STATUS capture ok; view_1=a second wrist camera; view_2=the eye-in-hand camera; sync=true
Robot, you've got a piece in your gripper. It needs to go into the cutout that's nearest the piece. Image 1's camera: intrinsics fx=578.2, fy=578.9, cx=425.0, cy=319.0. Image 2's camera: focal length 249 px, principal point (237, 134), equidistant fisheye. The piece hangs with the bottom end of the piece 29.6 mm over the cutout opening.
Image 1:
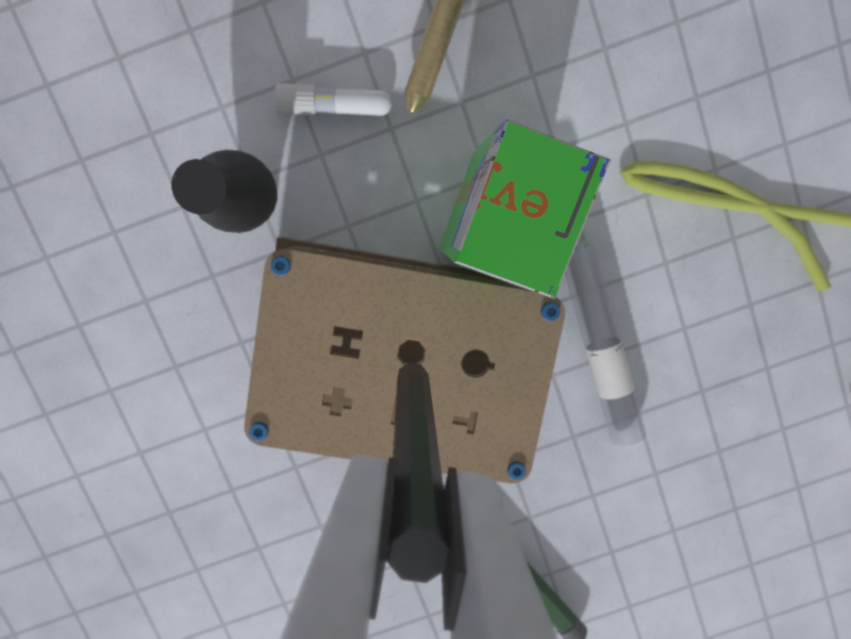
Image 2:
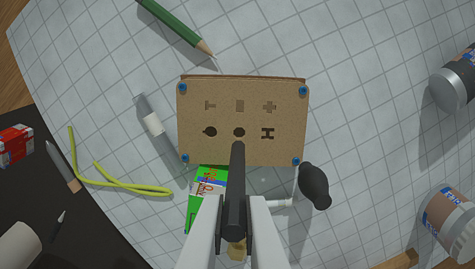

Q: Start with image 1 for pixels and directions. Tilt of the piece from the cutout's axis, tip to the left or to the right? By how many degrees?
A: 0.0°
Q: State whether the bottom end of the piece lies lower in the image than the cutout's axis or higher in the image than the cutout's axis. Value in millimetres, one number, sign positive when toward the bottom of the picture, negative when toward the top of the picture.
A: 0.1
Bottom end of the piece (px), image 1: (412, 377)
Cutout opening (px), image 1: (411, 353)
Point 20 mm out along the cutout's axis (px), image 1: (412, 368)
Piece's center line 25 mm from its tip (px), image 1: (413, 405)
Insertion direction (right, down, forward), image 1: [-0.03, -0.17, 0.98]
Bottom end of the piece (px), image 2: (238, 146)
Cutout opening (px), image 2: (239, 133)
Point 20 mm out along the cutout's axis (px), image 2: (238, 141)
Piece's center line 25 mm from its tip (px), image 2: (237, 161)
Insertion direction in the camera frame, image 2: [0.02, -0.31, 0.95]
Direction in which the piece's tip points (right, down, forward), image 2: [0.02, -0.30, 0.95]
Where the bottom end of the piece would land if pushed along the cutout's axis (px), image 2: (239, 133)
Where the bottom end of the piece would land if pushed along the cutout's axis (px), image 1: (411, 353)
